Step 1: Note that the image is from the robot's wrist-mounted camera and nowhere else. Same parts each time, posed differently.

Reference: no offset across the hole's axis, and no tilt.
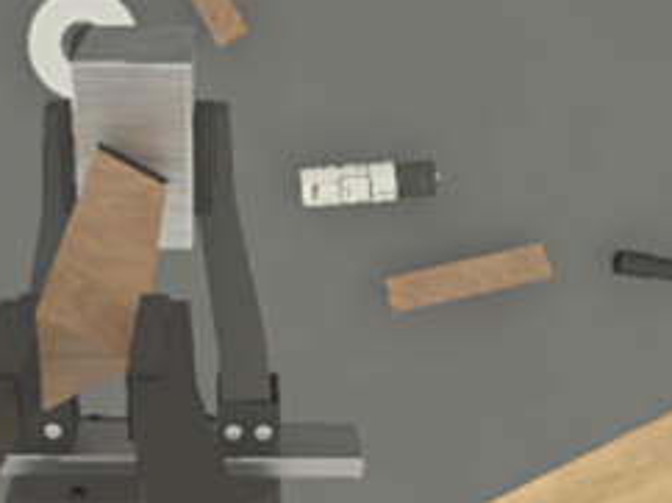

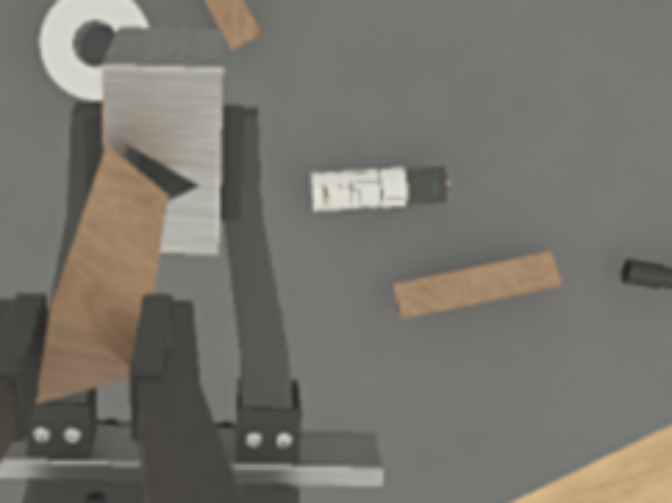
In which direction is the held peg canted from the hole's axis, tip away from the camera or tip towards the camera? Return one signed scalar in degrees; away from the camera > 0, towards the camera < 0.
0

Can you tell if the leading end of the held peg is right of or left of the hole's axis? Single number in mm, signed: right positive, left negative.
-6.1
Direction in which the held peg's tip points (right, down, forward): [0.00, -0.42, 0.91]

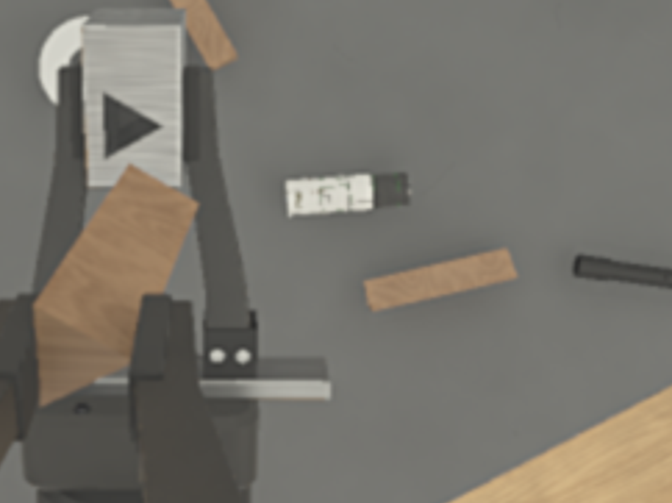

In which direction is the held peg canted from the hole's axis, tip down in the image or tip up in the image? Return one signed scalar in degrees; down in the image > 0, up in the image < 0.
-1

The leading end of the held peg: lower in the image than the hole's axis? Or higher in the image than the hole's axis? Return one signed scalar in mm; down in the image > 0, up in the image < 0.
4.8

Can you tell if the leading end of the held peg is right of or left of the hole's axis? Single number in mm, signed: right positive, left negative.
12.2
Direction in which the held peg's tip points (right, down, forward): [0.10, -0.37, 0.92]

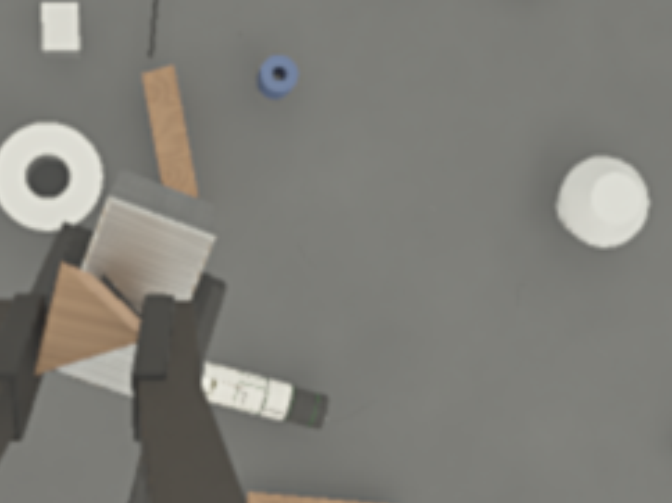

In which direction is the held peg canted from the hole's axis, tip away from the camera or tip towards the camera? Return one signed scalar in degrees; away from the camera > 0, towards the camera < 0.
17

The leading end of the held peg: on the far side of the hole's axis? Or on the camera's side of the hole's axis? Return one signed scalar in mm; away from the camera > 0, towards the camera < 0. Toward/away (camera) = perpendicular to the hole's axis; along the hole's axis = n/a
-1.3

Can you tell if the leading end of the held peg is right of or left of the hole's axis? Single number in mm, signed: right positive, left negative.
-1.8
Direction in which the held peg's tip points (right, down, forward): [-0.08, 0.04, 1.00]

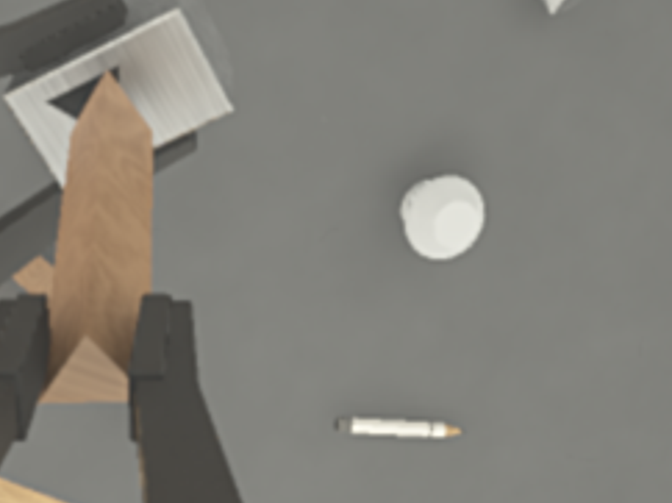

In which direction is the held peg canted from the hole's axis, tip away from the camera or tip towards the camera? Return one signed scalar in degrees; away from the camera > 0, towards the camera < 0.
-11

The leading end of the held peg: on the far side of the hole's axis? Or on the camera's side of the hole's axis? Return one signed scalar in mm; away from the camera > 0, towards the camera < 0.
-3.5

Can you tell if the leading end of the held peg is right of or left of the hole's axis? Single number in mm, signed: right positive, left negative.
3.8
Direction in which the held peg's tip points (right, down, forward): [-0.05, -0.66, 0.75]

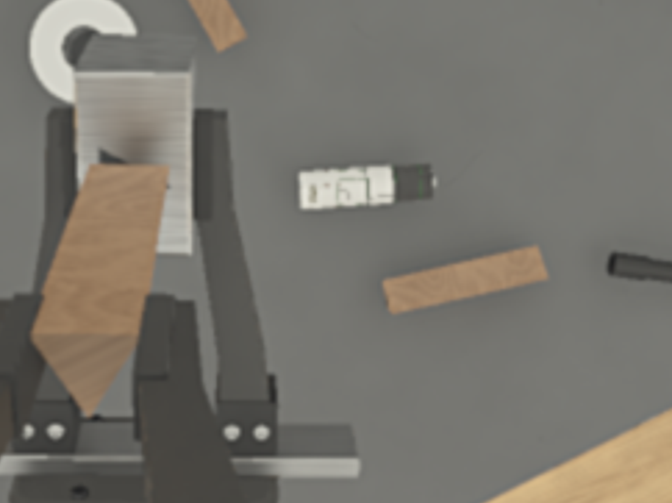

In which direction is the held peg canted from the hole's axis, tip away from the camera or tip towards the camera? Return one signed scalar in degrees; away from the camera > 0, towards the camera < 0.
0

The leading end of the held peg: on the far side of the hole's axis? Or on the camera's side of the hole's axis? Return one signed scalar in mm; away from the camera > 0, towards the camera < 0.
-3.9

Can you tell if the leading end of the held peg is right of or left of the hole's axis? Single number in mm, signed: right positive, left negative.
1.5
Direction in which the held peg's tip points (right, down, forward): [0.00, -0.42, 0.91]

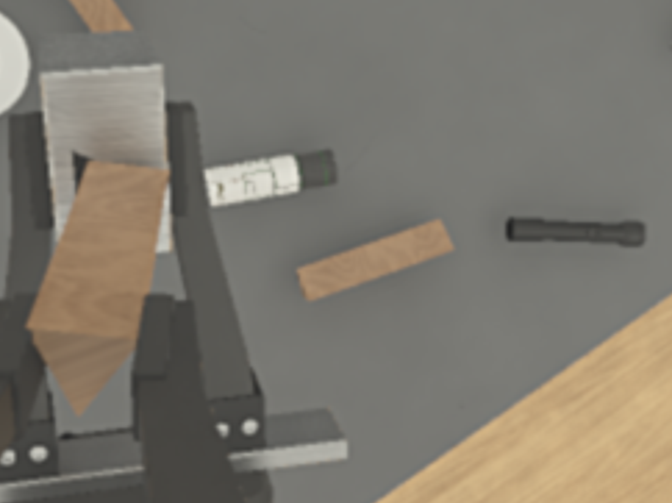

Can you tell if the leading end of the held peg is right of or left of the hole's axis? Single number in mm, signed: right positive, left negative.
6.2
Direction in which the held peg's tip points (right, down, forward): [0.00, -0.42, 0.91]

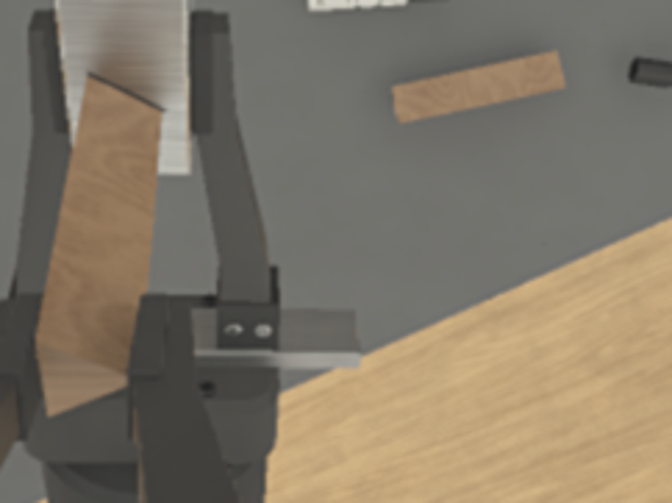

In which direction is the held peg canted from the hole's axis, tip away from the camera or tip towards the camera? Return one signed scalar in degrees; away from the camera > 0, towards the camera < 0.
0

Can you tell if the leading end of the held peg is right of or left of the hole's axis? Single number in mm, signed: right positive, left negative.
-0.3
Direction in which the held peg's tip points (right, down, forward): [-0.01, -0.66, 0.75]
